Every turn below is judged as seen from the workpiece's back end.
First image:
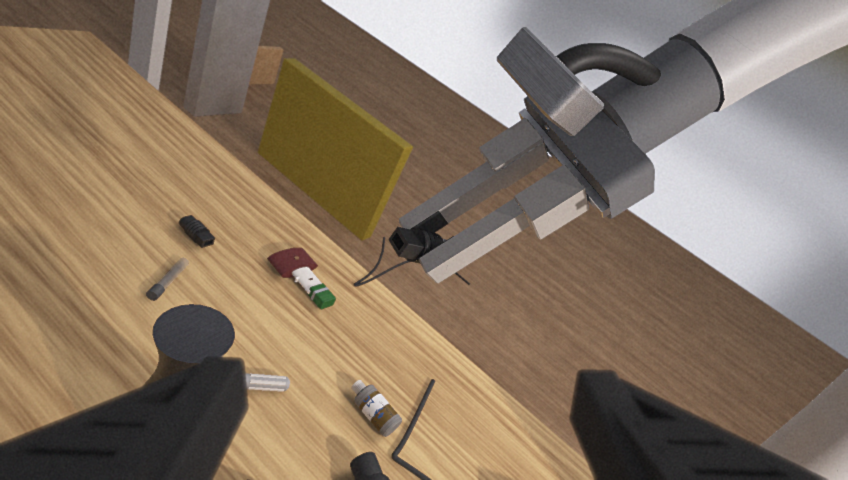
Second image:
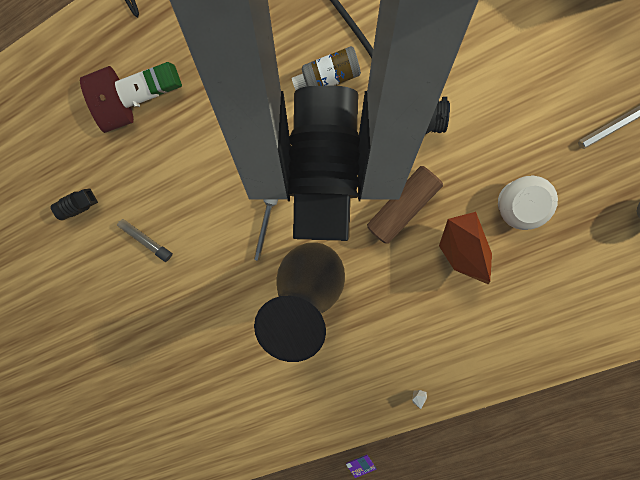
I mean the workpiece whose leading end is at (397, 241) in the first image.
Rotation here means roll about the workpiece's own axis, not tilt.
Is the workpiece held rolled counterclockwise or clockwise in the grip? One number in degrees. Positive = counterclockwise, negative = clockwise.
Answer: -5.9
